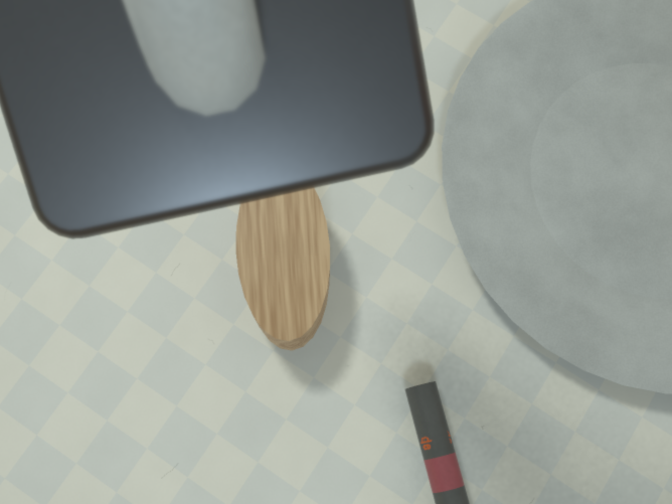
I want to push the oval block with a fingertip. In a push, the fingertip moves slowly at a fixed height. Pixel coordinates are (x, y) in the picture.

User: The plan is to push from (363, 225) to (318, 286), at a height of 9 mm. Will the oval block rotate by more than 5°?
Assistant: Yes
